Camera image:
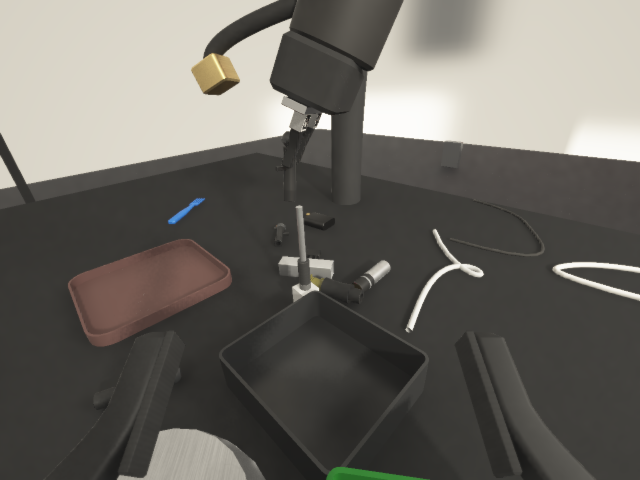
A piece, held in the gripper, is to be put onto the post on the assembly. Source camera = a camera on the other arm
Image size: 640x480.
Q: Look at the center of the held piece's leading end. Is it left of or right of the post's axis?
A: Left
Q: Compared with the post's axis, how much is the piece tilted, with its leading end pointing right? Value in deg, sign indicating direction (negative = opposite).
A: -6
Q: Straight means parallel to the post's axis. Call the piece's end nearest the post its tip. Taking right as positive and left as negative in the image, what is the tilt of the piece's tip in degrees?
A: -6°
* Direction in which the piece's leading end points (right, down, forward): [-0.05, 0.91, 0.42]
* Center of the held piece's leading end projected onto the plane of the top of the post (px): (289, 201)
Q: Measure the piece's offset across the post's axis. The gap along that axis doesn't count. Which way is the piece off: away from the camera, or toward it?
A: away
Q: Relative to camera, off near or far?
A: Far
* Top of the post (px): (299, 206)
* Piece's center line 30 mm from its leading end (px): (289, 170)
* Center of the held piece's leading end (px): (289, 199)
